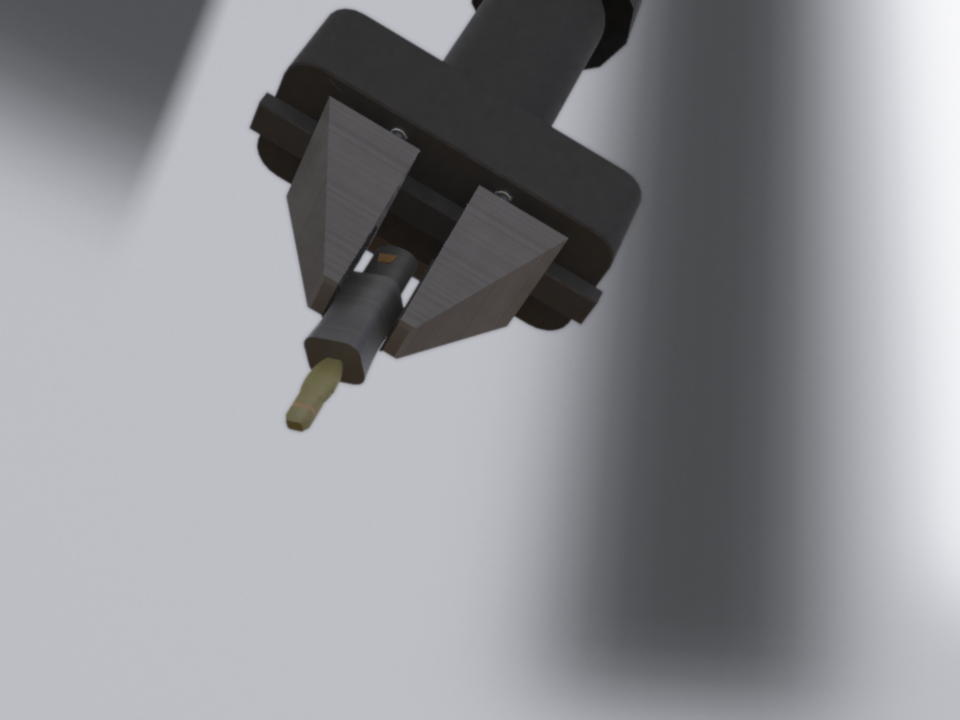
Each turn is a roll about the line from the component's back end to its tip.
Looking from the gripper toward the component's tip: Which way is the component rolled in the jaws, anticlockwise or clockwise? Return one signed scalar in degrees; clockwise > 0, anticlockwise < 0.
30
